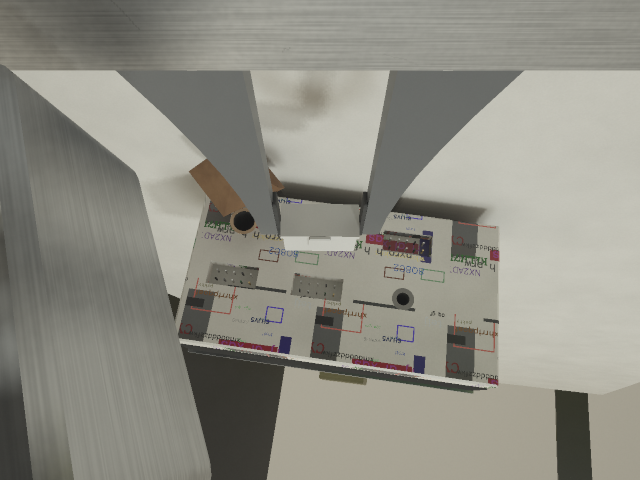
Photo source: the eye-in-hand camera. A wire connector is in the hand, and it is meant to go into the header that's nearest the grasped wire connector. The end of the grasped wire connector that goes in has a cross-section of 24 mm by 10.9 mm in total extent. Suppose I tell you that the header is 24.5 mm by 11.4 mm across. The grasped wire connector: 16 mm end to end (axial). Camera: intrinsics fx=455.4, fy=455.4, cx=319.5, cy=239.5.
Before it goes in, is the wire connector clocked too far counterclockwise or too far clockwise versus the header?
counterclockwise

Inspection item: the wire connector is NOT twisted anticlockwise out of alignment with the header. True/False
False

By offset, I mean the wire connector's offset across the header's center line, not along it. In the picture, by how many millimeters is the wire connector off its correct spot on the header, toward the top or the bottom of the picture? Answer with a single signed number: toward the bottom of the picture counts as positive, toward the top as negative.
-2.9 mm

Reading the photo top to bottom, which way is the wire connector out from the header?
Toward the top
